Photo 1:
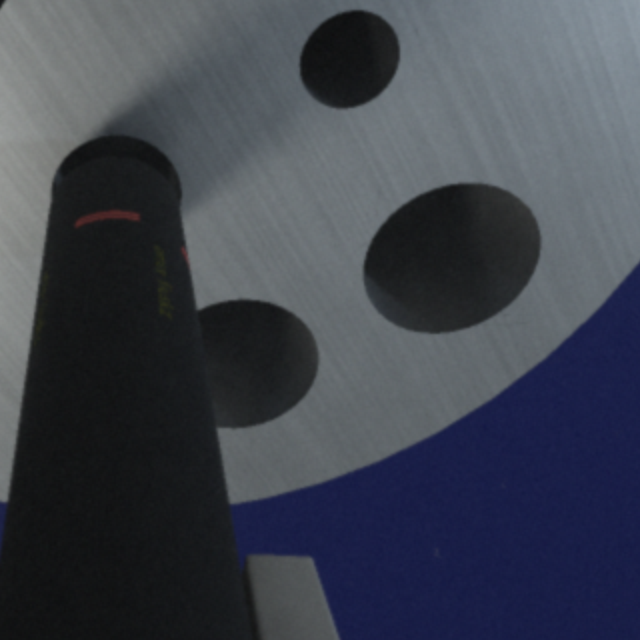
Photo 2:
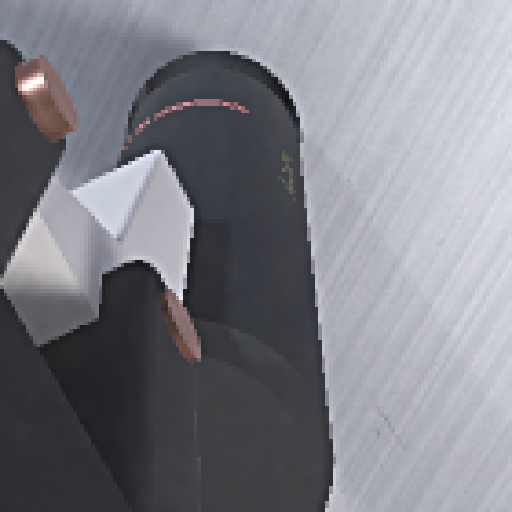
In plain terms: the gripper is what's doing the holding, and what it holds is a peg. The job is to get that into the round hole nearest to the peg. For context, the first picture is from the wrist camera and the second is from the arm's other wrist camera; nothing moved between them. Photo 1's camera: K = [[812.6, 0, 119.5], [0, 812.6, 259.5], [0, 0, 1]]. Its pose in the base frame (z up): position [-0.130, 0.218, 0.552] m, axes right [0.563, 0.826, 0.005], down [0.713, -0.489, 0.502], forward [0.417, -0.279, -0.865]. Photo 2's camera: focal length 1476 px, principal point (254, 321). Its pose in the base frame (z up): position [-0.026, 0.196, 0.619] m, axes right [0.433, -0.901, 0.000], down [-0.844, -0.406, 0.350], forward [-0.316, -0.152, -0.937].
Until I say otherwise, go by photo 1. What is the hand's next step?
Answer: It's lined up and straight, so slide it straight in.
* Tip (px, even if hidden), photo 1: (114, 212)
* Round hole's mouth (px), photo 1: (116, 196)
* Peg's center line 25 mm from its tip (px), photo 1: (115, 283)
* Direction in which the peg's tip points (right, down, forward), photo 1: [-0.01, -0.50, 0.86]
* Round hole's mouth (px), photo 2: (213, 137)
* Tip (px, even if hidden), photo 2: (213, 151)
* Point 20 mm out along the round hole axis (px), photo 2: (210, 173)
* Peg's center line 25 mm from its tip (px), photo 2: (207, 198)
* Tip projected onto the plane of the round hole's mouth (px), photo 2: (214, 139)
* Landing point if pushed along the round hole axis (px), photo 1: (114, 196)
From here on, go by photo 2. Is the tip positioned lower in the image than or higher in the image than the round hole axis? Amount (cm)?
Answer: 0.0 cm
